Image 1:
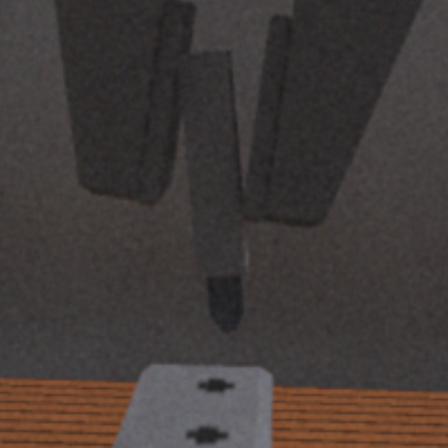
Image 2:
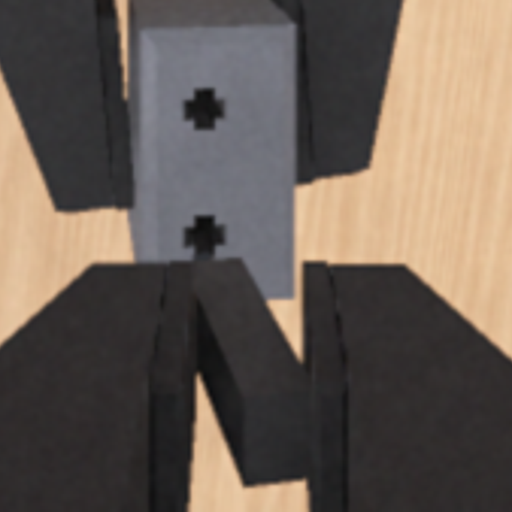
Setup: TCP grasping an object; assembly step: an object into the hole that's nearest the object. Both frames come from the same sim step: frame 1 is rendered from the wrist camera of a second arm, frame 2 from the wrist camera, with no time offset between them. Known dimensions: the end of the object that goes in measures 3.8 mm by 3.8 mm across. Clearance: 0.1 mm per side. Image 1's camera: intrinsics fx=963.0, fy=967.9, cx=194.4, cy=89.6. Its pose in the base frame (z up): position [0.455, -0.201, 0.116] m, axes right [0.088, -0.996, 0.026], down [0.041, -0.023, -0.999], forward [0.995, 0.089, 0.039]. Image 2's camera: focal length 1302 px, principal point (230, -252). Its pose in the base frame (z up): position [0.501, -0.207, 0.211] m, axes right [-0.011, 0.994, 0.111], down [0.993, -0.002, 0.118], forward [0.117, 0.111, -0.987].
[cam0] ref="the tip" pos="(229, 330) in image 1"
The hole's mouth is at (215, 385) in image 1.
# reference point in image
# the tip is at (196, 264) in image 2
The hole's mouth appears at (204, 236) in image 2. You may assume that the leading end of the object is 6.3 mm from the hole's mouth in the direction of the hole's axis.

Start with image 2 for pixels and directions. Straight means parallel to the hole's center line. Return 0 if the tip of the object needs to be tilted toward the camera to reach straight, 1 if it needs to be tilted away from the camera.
1
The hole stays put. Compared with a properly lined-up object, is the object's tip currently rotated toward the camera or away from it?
The tip is rotated 2° toward the camera.
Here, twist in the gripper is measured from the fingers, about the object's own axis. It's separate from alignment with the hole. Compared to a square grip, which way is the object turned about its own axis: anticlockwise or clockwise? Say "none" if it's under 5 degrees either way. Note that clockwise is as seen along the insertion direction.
none
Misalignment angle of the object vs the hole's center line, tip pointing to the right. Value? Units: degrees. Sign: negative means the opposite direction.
-4
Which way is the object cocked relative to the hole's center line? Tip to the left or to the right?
left
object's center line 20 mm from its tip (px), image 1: (213, 154)
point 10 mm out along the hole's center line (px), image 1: (215, 299)
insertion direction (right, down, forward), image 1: [0.01, 1.00, 0.08]
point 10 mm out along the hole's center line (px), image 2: (217, 275)
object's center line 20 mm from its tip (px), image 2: (244, 363)
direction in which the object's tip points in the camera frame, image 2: [-0.22, -0.01, 0.98]
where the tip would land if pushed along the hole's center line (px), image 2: (190, 240)
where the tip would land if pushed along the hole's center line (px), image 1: (229, 385)
